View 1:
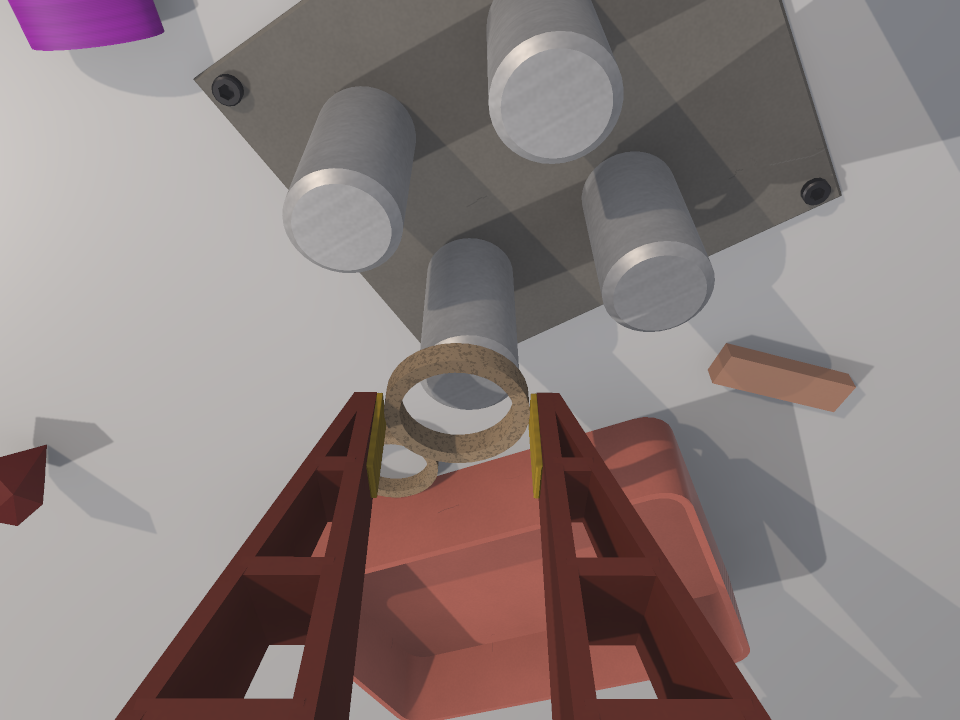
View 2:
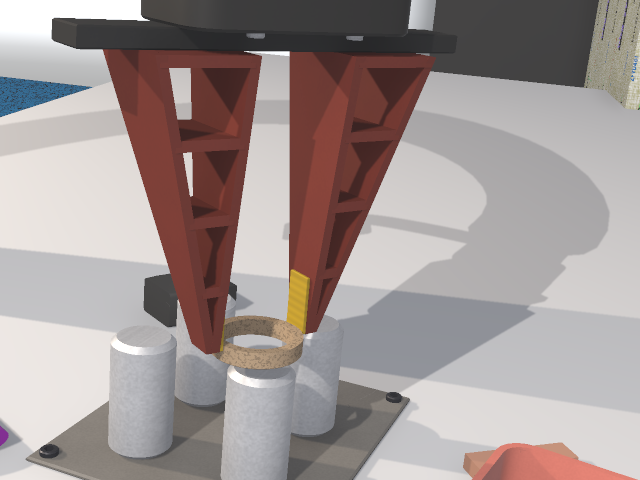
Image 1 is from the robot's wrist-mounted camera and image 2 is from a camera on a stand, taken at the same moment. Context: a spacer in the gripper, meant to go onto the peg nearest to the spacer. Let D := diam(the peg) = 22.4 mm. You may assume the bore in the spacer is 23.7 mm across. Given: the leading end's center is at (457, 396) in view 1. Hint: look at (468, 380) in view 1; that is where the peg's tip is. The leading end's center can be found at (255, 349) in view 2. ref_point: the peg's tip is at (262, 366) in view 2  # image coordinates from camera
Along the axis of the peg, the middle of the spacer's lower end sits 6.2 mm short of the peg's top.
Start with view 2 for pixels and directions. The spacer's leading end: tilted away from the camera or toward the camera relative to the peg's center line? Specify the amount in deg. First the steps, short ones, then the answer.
If it were straight, the spacer would be seen about 66° from end-on
It's seen about 66° from end-on
Its back end leans 66 - 66 = 0°
Answer: 0°

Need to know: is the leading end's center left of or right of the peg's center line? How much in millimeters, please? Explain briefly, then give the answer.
Leading end at (255, 349), peg at (262, 366)
Gap along the axis ≈ 6.2 mm
Pushed straight on, it lands at (254, 366)
Its miss has a component of 7.7 px left
Scale that way ≈ 3.09 px/mm
Offset = 7.7 / 3.09 = 2.5 mm
Answer: 2.5 mm left

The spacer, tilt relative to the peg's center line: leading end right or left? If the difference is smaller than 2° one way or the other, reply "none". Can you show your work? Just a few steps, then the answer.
Leading end at (255, 349)
10 mm back along its center line: (257, 320)
If it were straight, that would be at (257, 320)
The difference has a component of 0.0 px left
At about 3.14 px/mm, that's 0.0 / 3.14 = 0.0 mm
Its back end leans asin(0.0 / 10) = 0° that way
Answer: none

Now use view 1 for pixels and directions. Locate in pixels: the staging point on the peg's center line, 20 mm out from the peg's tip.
(467, 448)

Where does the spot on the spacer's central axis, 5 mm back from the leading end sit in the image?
(457, 413)

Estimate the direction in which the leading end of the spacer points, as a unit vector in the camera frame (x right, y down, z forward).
[0.00, -0.66, 0.75]

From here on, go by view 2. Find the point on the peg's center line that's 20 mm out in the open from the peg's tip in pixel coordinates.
(266, 309)

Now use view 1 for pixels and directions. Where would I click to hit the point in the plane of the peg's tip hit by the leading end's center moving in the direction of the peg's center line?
(458, 376)
